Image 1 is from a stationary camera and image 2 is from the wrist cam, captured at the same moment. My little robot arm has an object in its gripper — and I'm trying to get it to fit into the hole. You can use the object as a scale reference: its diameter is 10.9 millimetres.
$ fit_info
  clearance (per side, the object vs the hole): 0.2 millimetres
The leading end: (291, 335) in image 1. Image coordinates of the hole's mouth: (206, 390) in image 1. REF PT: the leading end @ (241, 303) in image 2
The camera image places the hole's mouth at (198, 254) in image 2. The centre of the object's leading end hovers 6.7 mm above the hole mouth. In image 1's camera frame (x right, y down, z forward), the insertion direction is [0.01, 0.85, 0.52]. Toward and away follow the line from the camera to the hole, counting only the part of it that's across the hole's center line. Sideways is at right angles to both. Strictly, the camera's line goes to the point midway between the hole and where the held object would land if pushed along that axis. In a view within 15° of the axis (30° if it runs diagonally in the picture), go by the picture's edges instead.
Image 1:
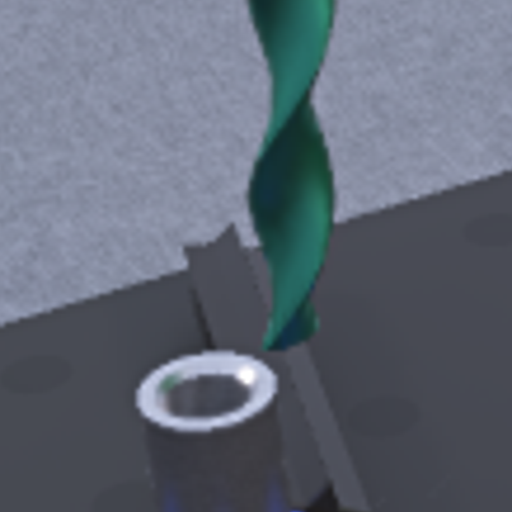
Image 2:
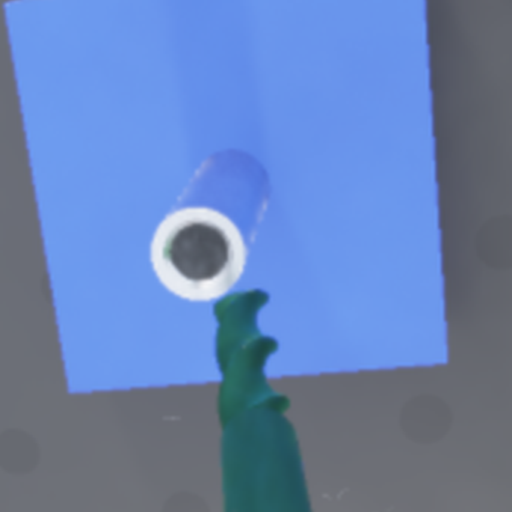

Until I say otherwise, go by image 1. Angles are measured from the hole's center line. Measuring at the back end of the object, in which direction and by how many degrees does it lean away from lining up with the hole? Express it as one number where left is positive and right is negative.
-6°

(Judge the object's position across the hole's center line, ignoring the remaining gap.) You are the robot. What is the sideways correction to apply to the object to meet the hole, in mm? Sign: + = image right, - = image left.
-11.4 mm

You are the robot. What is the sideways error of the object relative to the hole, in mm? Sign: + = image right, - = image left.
+11.4 mm

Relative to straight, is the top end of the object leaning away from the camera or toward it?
It leans 5 degrees away from the camera.

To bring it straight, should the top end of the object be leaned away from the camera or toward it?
Lean it 5 degrees toward the camera.
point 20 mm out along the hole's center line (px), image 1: (187, 255)
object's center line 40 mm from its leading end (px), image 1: (291, 38)
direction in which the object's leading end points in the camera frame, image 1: [-0.08, 0.90, 0.43]
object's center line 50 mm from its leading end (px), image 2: (253, 398)
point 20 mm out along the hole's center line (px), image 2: (183, 283)
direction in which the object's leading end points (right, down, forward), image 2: [0.00, -0.38, 0.92]
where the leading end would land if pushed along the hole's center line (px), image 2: (244, 293)
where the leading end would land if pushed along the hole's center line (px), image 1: (296, 379)
